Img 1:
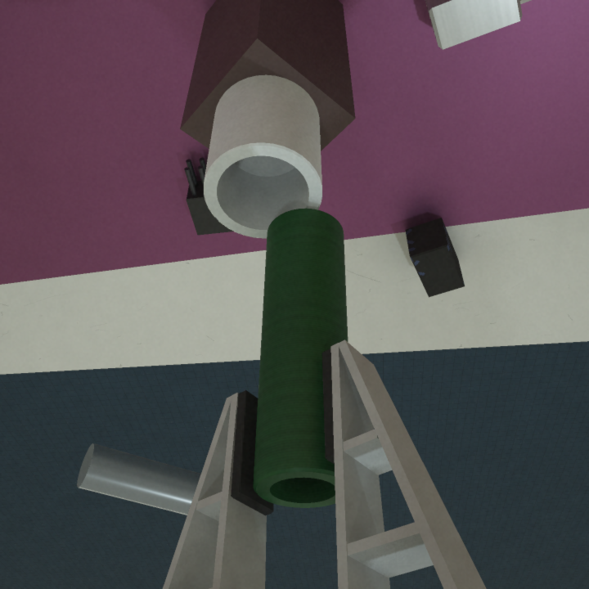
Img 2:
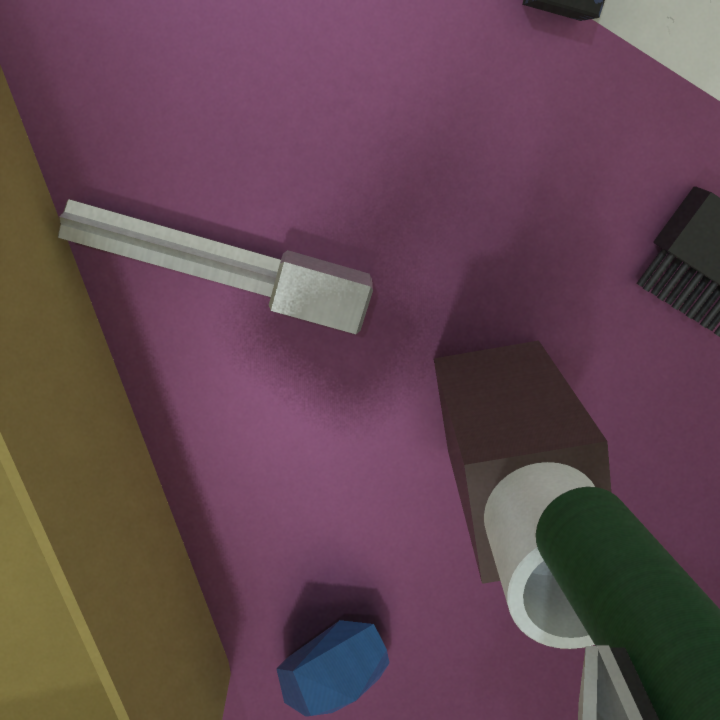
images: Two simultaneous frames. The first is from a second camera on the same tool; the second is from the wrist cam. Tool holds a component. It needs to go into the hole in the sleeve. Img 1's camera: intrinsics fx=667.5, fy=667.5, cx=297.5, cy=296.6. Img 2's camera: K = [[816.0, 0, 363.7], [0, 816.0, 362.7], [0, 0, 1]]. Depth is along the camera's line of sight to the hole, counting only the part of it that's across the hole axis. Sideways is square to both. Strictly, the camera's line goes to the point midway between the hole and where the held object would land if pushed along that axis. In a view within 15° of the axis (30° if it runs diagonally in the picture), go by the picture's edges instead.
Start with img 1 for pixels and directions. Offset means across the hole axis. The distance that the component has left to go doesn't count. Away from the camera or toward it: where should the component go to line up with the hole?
Toward it
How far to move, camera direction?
11 mm toward the camera.
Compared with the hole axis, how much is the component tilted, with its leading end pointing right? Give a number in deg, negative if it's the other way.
+1
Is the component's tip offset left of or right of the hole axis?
Right
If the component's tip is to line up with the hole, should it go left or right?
Left
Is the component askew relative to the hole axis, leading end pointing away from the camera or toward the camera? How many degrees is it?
Toward, 6 degrees
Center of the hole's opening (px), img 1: (263, 194)
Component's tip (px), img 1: (305, 235)
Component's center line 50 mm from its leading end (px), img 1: (303, 435)
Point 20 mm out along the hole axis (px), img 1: (259, 256)
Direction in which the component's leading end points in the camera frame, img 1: [0.01, -0.79, 0.61]
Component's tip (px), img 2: (583, 531)
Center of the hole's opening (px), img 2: (576, 593)
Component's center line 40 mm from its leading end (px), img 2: (687, 671)
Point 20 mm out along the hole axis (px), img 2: (608, 667)
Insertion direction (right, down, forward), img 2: [-0.02, -0.35, 0.94]
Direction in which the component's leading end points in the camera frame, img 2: [-0.10, -0.28, 0.96]
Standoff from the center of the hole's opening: 1 mm
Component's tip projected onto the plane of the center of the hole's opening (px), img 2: (581, 528)
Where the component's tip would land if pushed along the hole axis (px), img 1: (305, 232)
